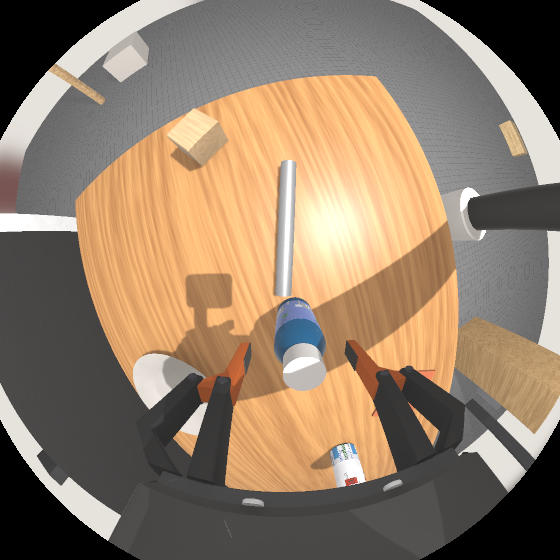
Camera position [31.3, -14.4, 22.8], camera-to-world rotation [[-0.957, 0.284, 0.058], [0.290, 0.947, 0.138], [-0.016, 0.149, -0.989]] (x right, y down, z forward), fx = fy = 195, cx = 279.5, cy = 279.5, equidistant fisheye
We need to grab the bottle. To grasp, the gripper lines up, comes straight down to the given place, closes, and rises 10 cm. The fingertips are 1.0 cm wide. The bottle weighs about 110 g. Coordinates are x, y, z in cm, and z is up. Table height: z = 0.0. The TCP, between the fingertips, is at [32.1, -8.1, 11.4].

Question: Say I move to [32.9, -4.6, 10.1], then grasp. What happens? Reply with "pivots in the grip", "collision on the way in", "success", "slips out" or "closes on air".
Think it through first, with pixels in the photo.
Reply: Open fingertips: [259, 379] and [337, 377]
Their height above the table: 10.1 cm
Way in: clear.
Between the pads: nothing. They close 0.2 cm to the side of it.
Answer: closes on air
